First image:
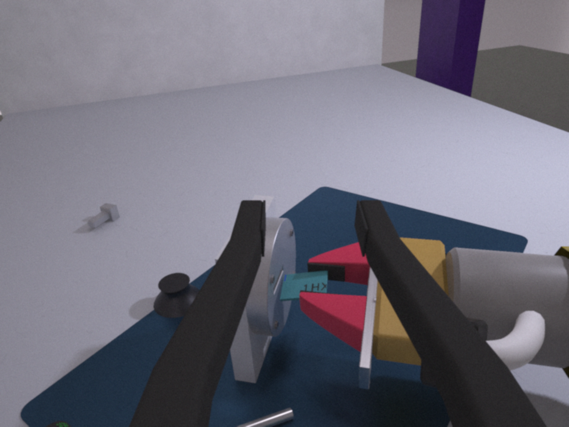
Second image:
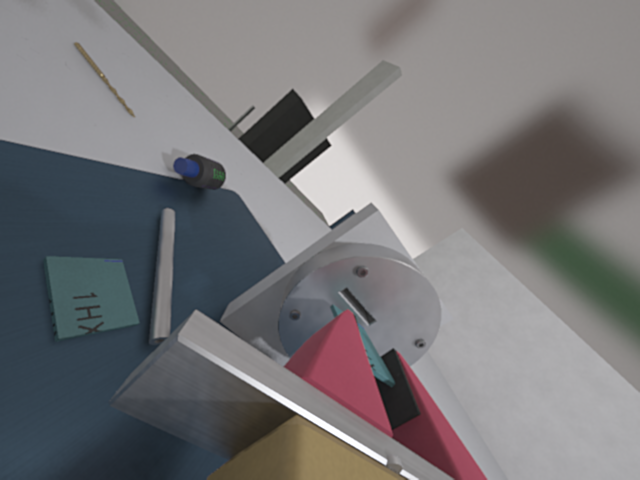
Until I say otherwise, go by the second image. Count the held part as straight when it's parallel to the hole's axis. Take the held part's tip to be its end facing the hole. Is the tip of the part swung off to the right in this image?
No.
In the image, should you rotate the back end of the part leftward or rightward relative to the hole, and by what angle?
Leftward, 11°
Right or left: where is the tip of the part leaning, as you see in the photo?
left
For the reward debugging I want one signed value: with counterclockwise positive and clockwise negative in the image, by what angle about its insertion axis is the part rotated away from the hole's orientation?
7°
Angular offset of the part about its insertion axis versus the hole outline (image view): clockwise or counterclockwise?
counterclockwise
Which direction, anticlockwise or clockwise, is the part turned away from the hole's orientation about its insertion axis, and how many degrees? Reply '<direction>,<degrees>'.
anticlockwise,7
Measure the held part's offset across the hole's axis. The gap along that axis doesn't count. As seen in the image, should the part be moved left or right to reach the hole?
Right
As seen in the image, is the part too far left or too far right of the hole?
Too far left
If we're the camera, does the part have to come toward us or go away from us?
toward us
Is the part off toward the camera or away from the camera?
away from the camera
